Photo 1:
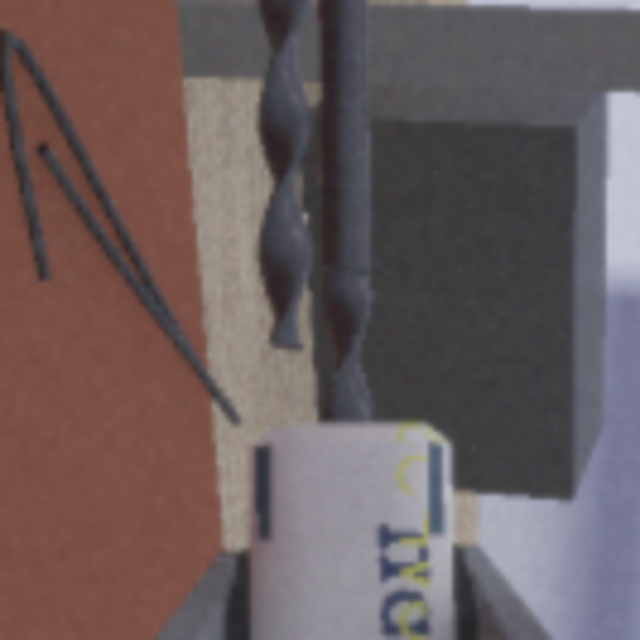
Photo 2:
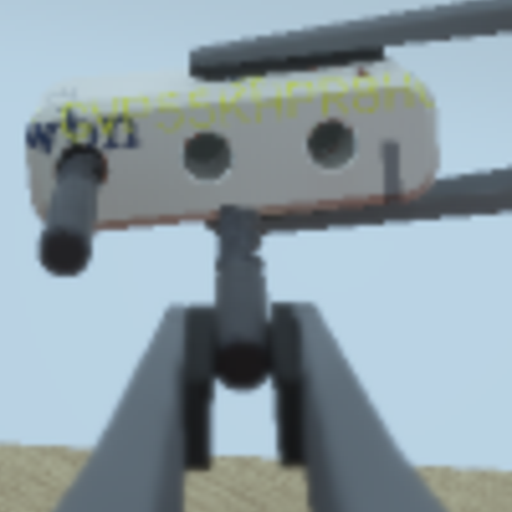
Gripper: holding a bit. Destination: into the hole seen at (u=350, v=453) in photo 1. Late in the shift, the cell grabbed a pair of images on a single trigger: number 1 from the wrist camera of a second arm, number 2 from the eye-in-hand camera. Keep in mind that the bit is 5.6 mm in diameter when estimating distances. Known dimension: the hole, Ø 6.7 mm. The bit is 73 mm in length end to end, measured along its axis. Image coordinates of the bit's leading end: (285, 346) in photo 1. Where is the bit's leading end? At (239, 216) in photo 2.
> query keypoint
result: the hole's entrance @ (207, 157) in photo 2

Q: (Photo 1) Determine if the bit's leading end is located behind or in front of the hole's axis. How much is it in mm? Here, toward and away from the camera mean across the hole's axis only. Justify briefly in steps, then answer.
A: Leading end at (285, 346), hole at (350, 453)
Gap along the axis ≈ 10.7 mm
Pushed straight in, it lands at (287, 451)
Its miss has a component of 2.5 px toward the viewer
Scale that way ≈ 0.81 px/mm
Offset = 2.5 / 0.81 = 3.1 mm
Answer: In front, 3.1 mm
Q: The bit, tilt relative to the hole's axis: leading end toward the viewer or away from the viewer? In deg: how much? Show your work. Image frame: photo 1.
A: Leading end at (285, 346)
30 mm back along its center line: (284, 62)
If it were straight, that would be at (281, 58)
The difference has a component of 4.3 px away from the viewer
At about 3.0 px/mm, that's 4.3 / 3.0 = 1.4 mm
Its rear end leans asin(1.4 / 30) = 3° that way, so its leading end points toward the viewer
Answer: Toward, 3 deg
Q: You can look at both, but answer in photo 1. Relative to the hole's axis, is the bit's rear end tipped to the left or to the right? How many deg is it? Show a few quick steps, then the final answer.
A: Leading end at (285, 346)
30 mm back along its center line: (284, 62)
If it were straight, that would be at (281, 58)
The difference has a component of 1.9 px to the right
At about 9.64 px/mm, that's 1.9 / 9.64 = 0.2 mm
Its rear end leans asin(0.2 / 30) = 0° that way
Answer: 0 deg
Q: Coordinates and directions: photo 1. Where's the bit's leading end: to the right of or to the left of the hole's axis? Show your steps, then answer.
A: Leading end at (285, 346), hole at (350, 453)
Gap along the axis ≈ 10.7 mm
Pushed straight in, it lands at (287, 451)
Its miss has a component of 63.0 px to the left
Scale that way ≈ 9.74 px/mm
Offset = 63.0 / 9.74 = 6.5 mm
Answer: Left
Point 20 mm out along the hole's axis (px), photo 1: (347, 262)
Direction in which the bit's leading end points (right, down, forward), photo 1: [0.02, 0.99, -0.13]
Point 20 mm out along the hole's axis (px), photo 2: (213, 182)
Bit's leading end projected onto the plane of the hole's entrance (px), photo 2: (234, 202)
